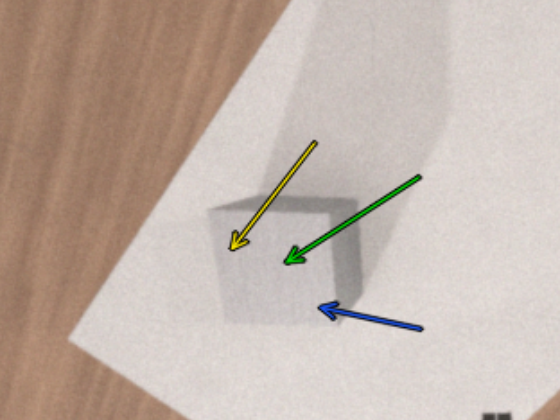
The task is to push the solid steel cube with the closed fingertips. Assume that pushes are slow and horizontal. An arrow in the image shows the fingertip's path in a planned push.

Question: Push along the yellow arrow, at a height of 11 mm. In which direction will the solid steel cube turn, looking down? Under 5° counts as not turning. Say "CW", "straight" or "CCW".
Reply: CCW
